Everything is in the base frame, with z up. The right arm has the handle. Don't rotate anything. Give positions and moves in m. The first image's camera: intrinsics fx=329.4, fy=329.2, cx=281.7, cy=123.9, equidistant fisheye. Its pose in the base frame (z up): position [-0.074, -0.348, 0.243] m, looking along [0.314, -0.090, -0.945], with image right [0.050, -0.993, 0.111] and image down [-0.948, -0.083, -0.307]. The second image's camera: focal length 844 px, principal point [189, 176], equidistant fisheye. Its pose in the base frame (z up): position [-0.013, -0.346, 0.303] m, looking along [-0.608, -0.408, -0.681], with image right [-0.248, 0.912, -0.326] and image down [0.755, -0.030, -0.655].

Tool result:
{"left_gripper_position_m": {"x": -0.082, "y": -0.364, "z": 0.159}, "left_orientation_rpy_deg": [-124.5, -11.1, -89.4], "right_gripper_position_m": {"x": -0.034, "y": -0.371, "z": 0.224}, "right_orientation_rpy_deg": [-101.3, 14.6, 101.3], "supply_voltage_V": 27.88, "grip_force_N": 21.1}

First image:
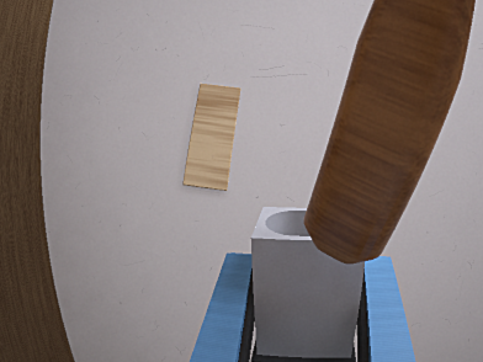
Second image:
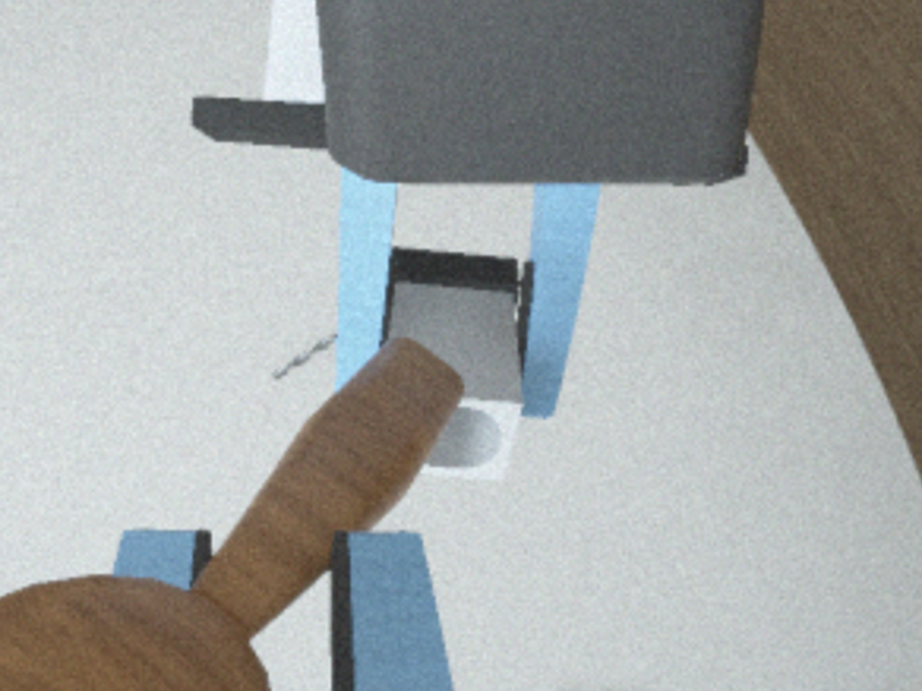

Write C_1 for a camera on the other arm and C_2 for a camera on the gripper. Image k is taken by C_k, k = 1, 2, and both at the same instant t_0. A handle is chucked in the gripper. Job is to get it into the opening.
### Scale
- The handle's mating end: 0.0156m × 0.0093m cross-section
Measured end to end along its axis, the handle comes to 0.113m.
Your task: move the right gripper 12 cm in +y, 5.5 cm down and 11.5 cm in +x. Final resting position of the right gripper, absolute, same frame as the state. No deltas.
{"x": 0.081, "y": -0.251, "z": 0.169}
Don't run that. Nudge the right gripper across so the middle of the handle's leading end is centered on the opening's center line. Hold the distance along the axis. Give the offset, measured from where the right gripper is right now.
{"x": 0.007, "y": 0.003, "z": -0.015}
